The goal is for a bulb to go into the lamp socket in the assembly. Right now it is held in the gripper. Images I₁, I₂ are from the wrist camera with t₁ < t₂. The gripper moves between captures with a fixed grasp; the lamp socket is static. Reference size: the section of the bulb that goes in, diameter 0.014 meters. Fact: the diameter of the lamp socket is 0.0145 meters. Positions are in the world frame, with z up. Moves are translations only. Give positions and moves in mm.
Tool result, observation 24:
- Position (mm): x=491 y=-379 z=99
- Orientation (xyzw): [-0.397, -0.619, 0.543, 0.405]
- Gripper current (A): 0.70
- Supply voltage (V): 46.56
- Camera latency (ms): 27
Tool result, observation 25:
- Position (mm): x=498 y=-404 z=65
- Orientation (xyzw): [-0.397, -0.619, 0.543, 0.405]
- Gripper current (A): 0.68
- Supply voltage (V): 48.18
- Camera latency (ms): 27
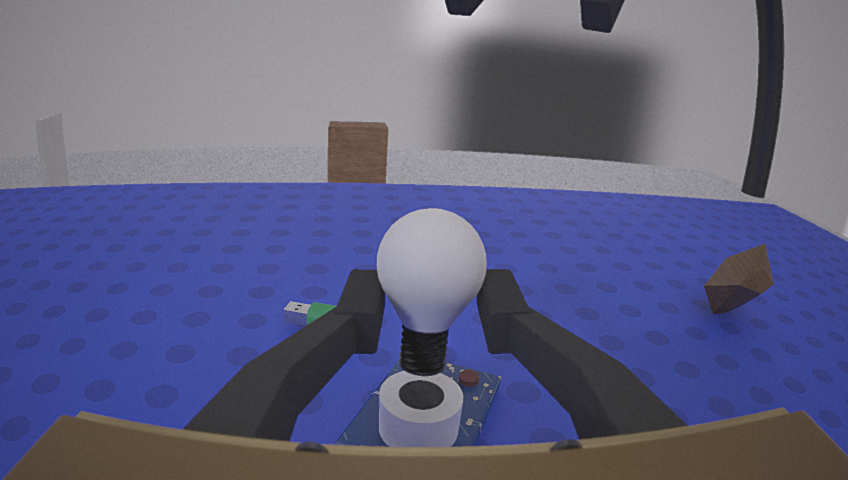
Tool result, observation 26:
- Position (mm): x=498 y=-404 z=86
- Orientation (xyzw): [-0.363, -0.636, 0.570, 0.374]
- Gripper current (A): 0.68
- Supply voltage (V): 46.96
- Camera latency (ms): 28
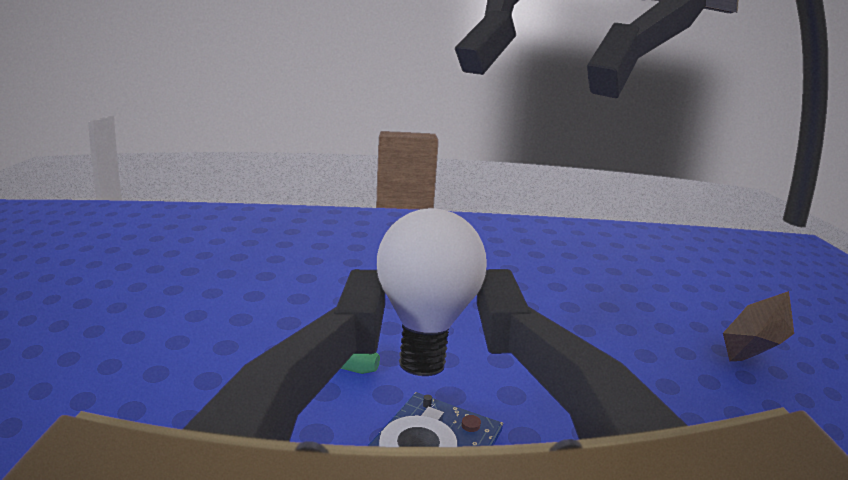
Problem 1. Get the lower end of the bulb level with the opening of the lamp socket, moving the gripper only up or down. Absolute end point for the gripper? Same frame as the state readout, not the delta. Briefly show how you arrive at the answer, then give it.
Now at x=498 y=-404 z=86
Move by x=0 y=0 z=-33
x: 498 + 0 = 498
y: -404 + 0 = -404
z: 86 - 33 = 53
Answer: x=498 y=-404 z=53
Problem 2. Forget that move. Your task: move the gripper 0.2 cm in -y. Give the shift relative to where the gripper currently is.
x=0 y=-2 z=0
